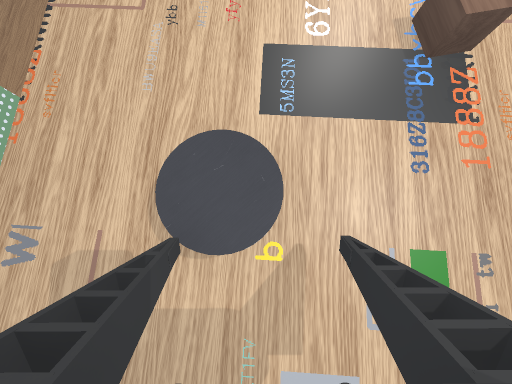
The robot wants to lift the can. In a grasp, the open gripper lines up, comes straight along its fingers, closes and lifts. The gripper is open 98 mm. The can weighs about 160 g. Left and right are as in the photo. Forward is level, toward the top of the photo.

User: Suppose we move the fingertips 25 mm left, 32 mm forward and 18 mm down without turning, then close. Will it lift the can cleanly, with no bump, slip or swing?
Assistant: Yes
